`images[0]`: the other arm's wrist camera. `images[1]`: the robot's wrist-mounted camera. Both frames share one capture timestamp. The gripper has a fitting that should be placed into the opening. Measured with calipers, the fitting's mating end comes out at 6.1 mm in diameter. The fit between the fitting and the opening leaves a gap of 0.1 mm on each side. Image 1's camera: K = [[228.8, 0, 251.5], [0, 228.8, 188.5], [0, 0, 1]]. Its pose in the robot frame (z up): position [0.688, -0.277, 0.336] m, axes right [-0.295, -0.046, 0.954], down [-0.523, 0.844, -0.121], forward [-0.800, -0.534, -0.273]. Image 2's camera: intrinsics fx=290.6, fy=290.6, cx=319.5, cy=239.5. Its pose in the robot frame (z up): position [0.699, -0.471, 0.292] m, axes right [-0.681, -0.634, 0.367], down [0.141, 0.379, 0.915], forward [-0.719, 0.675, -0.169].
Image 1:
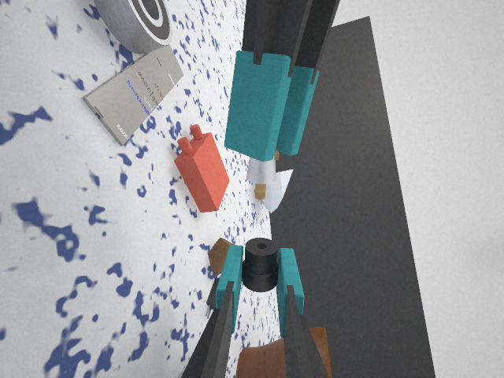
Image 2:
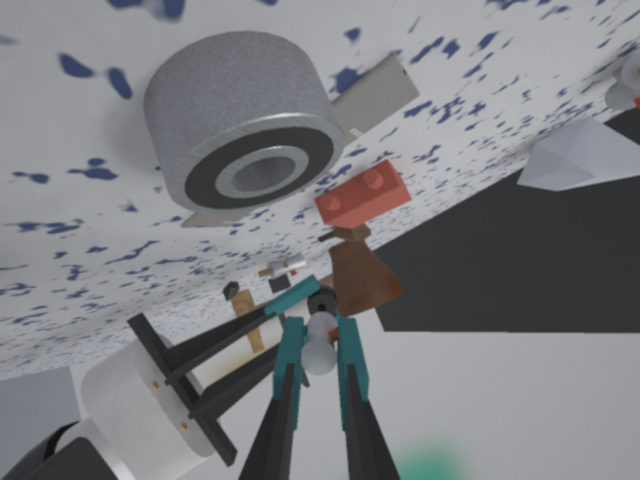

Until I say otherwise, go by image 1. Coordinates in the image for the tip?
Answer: [260, 197]

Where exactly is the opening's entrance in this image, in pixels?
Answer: [261, 245]

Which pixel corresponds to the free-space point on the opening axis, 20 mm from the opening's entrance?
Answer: [263, 214]

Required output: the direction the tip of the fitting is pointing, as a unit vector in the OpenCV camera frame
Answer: [-0.04, 0.93, 0.37]

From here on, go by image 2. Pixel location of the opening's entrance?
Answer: [322, 308]

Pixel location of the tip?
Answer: [323, 318]

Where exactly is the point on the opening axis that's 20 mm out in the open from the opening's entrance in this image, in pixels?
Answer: [321, 318]

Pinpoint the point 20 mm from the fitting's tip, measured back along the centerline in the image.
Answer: [321, 333]

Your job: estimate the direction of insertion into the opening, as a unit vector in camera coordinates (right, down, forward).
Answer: [0.01, -0.08, 1.00]

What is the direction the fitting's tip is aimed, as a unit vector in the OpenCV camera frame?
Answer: [0.06, -0.12, 0.99]

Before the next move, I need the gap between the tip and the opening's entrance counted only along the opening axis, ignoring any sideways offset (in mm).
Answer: 29.0 mm

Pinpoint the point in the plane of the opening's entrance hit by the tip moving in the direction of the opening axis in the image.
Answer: [323, 303]

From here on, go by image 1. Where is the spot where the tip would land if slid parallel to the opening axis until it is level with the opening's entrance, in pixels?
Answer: [257, 243]

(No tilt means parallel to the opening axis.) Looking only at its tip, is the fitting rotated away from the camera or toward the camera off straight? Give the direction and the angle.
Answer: Away from the camera, 3.8°

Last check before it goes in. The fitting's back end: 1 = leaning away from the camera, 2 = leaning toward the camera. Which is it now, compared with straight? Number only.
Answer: 2

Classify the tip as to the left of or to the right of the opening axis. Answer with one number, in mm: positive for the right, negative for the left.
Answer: -2.2

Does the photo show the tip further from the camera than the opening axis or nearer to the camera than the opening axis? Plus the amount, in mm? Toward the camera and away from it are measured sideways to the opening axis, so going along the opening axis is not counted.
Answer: Further, 2.5 mm

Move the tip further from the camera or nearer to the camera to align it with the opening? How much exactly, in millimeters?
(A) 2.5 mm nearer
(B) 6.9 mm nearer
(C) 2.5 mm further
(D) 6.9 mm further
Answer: A

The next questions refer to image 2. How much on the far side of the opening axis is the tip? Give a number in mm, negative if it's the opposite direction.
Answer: -3.2
